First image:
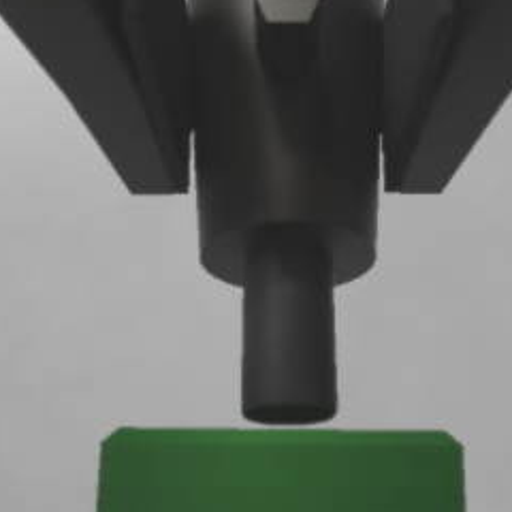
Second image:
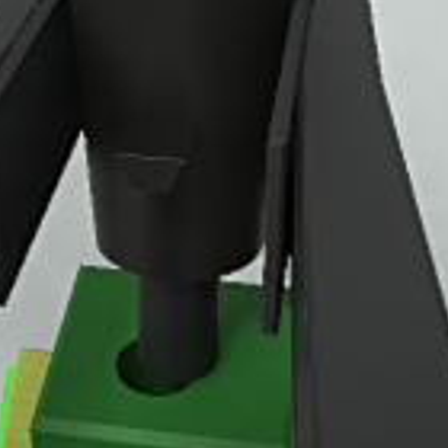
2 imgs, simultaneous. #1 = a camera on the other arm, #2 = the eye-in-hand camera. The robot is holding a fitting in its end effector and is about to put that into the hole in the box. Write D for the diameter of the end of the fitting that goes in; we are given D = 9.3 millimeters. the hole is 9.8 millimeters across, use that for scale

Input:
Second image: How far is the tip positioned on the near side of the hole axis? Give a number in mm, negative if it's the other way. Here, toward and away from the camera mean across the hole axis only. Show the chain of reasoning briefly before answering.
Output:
The second image: tip at [178, 360], hole at [157, 365]
The first image: tip at [289, 415], hole at [263, 428]
Let g be the gap along the axis, d the offset away from the second image's camera, and s the offset to the right in the second image
s ≈ 2.4 mm
In the second image it looks 0.6 mm out along the axis: 0.69 g + 0.72 d - 0.01 s = 0.6
In the first image it looks 1.2 mm out along the axis: 1.0 g = 1.2
Solving: g = 1.2 mm, d = -0.3 mm
=> 0.3
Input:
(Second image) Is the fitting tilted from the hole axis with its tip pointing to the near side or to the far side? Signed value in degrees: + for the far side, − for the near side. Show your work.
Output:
If it were straight, the fitting would be seen about 44° from end-on
It's seen about 56° from end-on
Its back end leans 56 - 44 = 12° to the far side, so its tip points to the near side
=> -12
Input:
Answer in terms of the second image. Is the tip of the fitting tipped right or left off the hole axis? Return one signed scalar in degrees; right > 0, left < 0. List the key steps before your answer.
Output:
Tip at [178, 360]
30 mm back along its center line: [181, 121]
If it were straight, that would be at [178, 152]
The difference has a component of 4.1 px right
At about 9.76 px/mm, that's 4.1 / 9.76 = 0.4 mm
Its back end leans asin(0.4 / 30) = 1° that way, so its tip points left
=> -1
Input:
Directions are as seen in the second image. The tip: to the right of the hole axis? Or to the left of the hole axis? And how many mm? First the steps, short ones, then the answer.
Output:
Tip at [178, 360], hole at [157, 365]
Gap along the axis ≈ 1.2 mm
Pushed straight in, it lands at [178, 367]
Its miss has a component of 21.1 px right
Scale that way ≈ 8.69 px/mm
Offset = 21.1 / 8.69 = 2.4 mm
=> 2.4 mm right
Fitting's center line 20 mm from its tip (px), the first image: [287, 225]
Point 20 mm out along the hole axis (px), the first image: [267, 222]
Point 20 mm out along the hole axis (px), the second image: [154, 234]
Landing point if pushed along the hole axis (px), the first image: [289, 429]
